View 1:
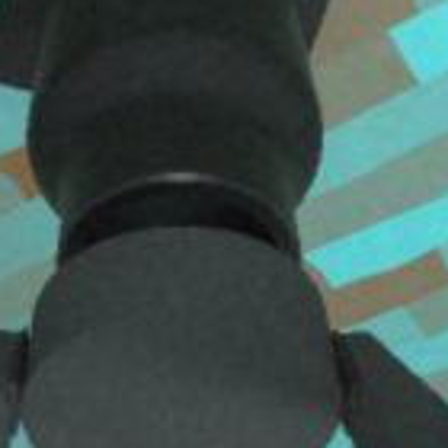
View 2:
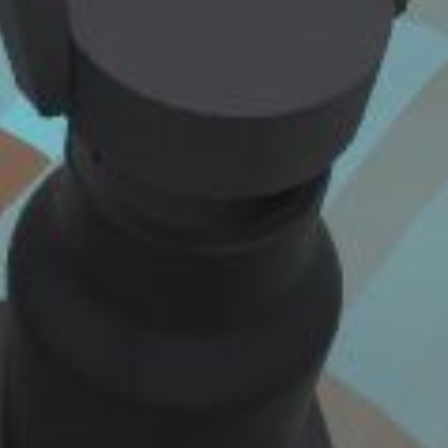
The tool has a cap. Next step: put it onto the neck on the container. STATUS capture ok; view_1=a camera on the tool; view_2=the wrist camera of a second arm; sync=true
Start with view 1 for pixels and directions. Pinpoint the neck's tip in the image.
[179, 271]

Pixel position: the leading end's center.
[179, 333]

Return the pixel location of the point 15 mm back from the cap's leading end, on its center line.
[181, 404]

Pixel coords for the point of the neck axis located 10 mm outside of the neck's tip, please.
[180, 312]

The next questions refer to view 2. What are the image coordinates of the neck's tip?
[198, 141]

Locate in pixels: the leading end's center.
[207, 74]

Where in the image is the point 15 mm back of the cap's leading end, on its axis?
[220, 4]

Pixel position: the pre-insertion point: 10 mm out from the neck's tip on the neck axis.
[206, 100]

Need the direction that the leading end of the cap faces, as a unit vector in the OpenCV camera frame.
[0.02, 0.63, 0.77]

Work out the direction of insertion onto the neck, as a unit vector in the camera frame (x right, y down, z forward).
[0.02, 0.64, 0.77]

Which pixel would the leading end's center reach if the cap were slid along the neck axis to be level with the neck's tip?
[194, 139]

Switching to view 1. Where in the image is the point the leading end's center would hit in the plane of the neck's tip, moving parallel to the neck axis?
[177, 269]

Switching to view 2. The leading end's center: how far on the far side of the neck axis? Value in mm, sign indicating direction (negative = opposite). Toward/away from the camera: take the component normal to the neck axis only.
0.2
